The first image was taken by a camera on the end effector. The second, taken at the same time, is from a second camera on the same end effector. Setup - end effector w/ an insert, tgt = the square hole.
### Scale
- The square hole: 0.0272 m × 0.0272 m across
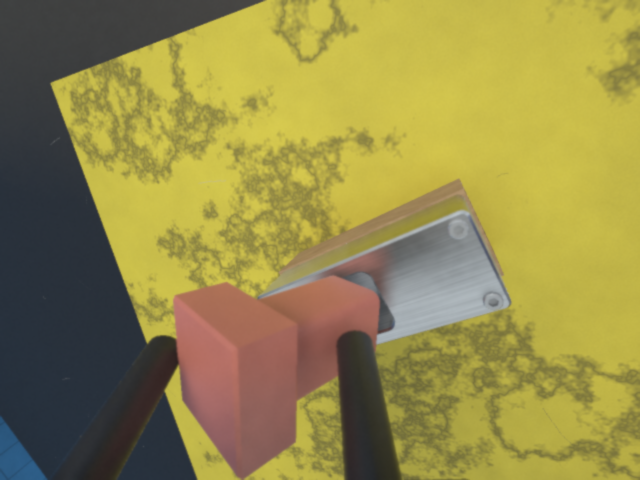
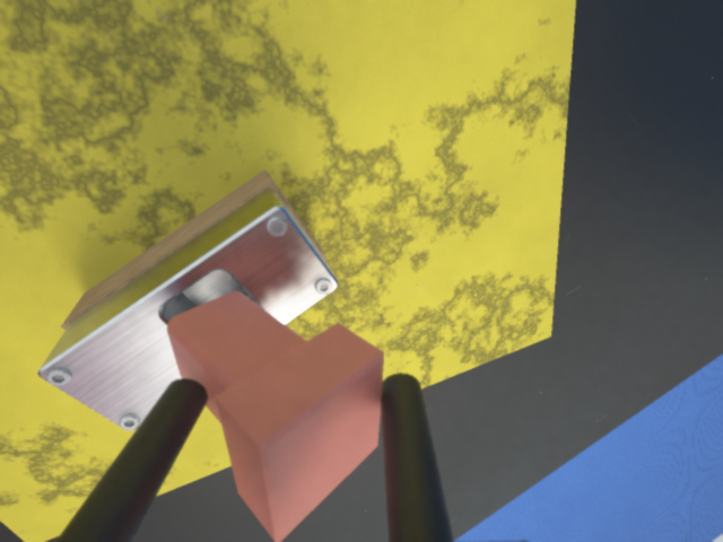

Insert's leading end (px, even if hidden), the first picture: (351, 313)
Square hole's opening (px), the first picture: (352, 309)
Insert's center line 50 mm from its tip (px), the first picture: (240, 363)
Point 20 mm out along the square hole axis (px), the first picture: (340, 335)
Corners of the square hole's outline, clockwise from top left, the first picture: (311, 292), (366, 270), (396, 326), (340, 343)
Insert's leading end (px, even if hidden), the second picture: (211, 334)
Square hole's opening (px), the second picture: (215, 314)
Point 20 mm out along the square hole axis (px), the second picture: (213, 346)
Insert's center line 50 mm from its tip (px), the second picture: (303, 419)
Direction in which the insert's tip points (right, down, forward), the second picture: [-0.73, -0.36, 0.58]
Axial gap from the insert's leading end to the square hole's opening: 8 mm
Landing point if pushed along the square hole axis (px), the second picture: (212, 321)
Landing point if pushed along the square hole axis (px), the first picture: (356, 303)
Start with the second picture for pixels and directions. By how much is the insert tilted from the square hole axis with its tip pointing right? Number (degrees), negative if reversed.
-29
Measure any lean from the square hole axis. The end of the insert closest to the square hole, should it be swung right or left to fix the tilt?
It should be swung right.
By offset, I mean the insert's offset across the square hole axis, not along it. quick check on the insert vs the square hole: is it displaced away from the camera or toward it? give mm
away from the camera, 3 mm
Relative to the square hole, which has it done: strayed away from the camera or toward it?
away
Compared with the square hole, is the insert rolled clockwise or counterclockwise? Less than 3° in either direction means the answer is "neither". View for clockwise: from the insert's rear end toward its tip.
Clockwise
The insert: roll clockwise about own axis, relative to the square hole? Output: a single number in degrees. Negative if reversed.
29
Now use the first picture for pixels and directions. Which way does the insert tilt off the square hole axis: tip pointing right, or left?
Right
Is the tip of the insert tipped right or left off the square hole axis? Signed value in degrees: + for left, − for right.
-28
